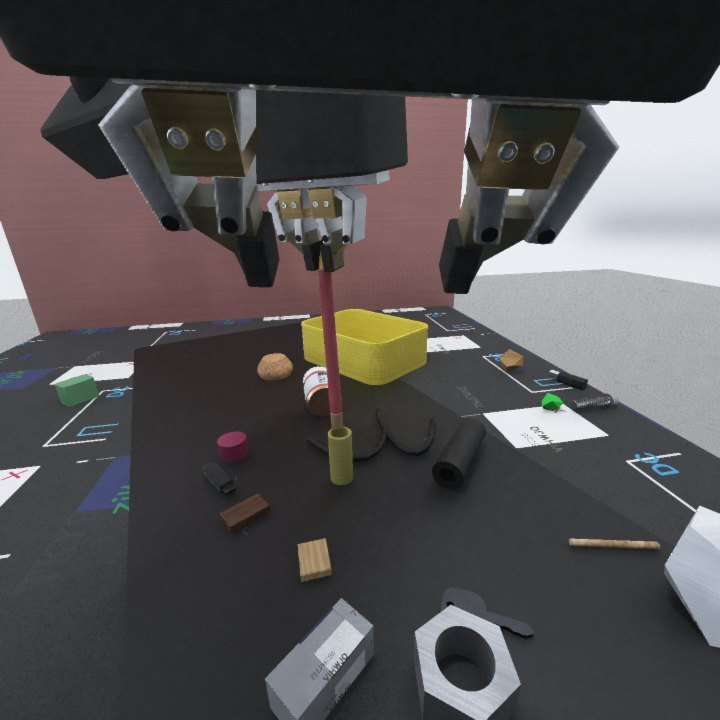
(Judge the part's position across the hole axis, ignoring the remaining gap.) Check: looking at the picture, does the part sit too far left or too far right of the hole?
Too far left
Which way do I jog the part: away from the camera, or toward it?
toward
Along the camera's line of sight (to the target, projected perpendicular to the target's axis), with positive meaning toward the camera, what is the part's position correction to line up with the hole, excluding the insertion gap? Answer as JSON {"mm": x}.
{"mm": 5}
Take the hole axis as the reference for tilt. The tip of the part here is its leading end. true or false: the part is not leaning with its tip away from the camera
true
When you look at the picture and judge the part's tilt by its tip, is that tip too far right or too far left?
The tip is too far right.
